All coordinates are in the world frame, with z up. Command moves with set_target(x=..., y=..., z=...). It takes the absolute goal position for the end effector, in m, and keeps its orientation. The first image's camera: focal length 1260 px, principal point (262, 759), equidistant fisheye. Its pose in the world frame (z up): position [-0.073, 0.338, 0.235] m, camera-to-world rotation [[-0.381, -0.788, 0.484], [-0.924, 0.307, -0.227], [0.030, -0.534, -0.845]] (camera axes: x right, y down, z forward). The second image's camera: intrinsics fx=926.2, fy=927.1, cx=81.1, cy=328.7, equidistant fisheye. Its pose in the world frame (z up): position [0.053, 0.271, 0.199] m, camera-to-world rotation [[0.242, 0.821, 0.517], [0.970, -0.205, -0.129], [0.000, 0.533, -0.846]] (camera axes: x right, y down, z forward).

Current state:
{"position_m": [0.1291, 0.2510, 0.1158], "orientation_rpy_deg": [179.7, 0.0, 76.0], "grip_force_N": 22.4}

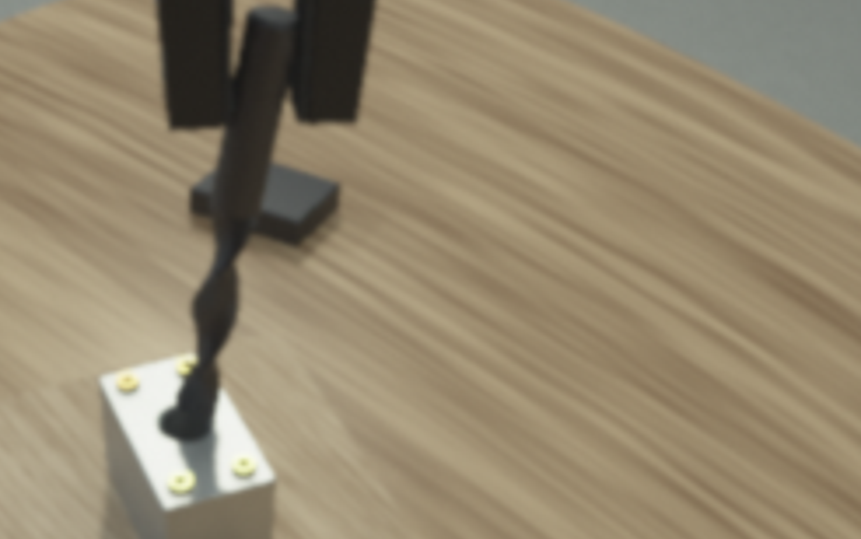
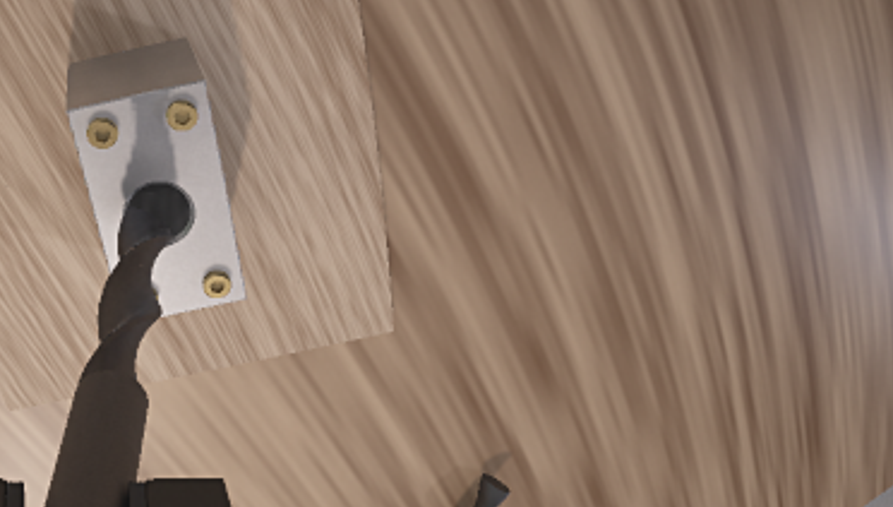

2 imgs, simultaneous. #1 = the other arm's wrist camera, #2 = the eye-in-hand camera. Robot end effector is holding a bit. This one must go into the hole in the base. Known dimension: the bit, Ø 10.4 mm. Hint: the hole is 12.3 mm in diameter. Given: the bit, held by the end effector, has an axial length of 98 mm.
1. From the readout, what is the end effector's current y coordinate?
0.2510 m
